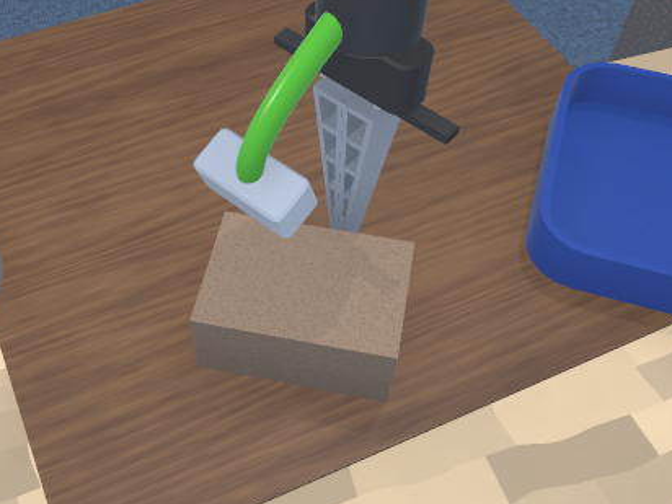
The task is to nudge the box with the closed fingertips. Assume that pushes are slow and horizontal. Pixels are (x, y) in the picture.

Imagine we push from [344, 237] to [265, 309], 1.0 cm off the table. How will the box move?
It slides, and turns counterclockwise by about 30° (seen from above).
